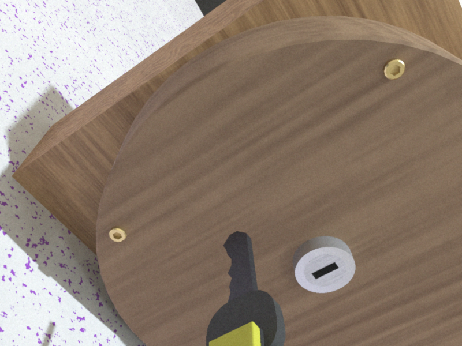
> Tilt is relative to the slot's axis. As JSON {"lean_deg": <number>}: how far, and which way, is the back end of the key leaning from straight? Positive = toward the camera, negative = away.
{"lean_deg": -3}
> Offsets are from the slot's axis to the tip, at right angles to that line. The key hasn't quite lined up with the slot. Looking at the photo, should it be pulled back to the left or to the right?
It should be pulled back to the right.
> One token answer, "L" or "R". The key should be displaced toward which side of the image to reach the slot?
R
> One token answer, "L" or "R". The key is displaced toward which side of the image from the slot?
L
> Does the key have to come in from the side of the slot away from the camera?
No
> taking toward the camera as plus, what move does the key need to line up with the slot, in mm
-30.6 mm
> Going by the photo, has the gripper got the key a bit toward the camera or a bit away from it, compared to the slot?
A bit toward the camera, 30.6 mm.
